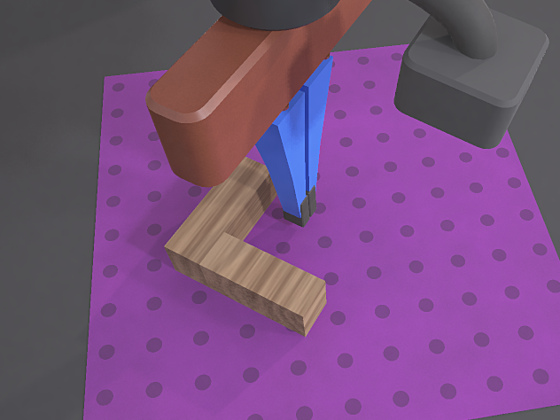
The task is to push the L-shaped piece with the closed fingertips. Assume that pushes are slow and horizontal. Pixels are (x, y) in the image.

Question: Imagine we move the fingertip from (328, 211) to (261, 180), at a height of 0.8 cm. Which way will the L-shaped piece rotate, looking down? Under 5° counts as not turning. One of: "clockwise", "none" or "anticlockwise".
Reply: anticlockwise

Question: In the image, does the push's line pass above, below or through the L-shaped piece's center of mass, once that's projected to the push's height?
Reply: Above it

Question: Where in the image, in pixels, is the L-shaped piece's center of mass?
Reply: (242, 248)

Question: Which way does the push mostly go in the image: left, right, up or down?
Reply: left
